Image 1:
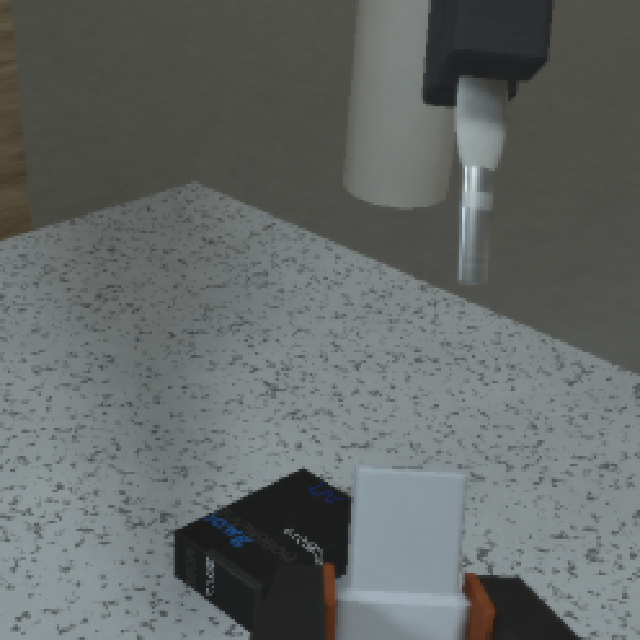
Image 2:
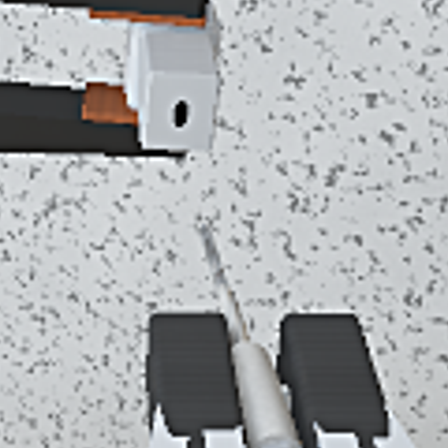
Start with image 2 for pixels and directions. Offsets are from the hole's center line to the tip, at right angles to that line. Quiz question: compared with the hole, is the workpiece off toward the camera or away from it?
Away from it
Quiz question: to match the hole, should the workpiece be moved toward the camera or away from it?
Toward it
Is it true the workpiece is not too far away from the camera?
No
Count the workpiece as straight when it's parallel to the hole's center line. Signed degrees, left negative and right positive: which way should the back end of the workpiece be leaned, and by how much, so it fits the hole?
-5°
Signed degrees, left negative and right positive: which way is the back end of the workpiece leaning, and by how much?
+5°
